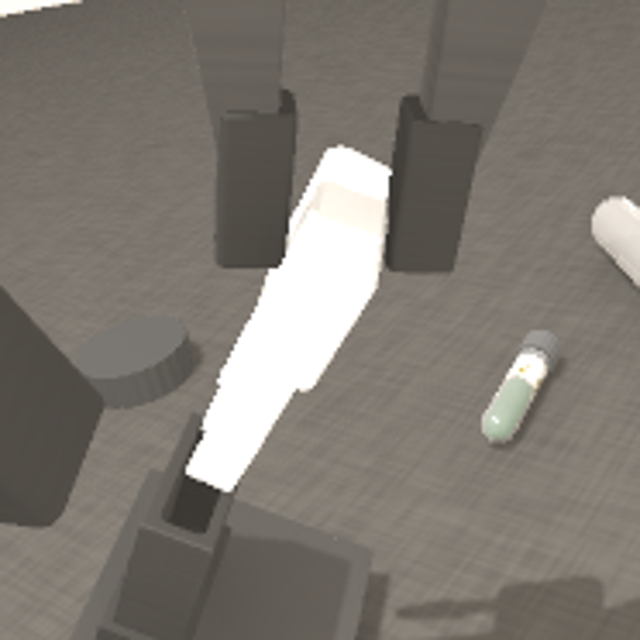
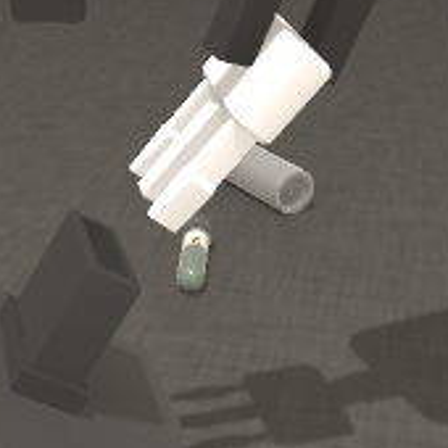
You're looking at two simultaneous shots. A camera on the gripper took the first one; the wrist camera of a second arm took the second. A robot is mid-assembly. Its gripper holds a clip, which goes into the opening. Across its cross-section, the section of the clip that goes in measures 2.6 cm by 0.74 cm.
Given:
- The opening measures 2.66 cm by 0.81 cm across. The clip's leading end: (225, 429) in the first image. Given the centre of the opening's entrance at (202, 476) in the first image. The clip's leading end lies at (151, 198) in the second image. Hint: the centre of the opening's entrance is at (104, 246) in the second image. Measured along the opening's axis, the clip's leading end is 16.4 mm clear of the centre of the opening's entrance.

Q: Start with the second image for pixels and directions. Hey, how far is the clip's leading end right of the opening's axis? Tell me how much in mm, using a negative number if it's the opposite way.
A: 3.4

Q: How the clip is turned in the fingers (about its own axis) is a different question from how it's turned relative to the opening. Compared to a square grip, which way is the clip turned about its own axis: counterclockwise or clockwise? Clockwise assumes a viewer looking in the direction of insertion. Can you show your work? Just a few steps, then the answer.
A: Across its tip, its midline runs from (139, 190) to (164, 206)
Square in the fingers, that would run from (140, 192) to (162, 204)
So it's rolled about 15° clockwise
So: Clockwise

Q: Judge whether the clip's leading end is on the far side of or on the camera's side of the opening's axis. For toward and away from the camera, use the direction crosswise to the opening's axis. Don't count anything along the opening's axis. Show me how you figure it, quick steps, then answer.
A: The second image: tip at (151, 198), opening at (104, 246)
The first image: tip at (225, 429), opening at (202, 476)
Let g be the gap along the axis, d the offset away from the second image's camera, and s the offset to the right in the second image
s ≈ 3.4 mm
In the second image it looks 14.3 mm out along the axis: 0.95 g + 0.3 d = 14.3
In the first image it looks 1.2 mm across the axis (right is positive): 0.42 d + 0.91 s = 1.2
Solving: g = 16.5 mm, d = -4.5 mm
So: Camera's side

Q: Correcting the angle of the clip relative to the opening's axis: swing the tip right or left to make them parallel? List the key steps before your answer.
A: Tip at (151, 198)
30 mm back along its center line: (242, 94)
If it were straight, that would be at (223, 80)
The difference has a component of 23.3 px right
At about 4.74 px/mm, that's 23.3 / 4.74 = 4.9 mm
Its tail end leans asin(4.9 / 30) = 9° that way, so its tip points left
So: Right

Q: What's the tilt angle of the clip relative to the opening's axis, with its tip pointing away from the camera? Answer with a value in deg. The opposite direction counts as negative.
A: 2
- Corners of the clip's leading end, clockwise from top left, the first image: (221, 372), (261, 390), (230, 493), (185, 473)
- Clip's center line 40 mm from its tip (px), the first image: (332, 244)
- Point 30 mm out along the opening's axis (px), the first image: (247, 341)
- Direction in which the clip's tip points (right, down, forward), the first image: [-0.32, 0.59, 0.74]
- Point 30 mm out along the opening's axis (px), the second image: (172, 134)
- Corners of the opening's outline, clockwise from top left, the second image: (80, 215), (109, 229), (131, 279), (99, 265)
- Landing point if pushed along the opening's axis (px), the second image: (114, 259)
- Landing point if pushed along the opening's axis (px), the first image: (201, 500)
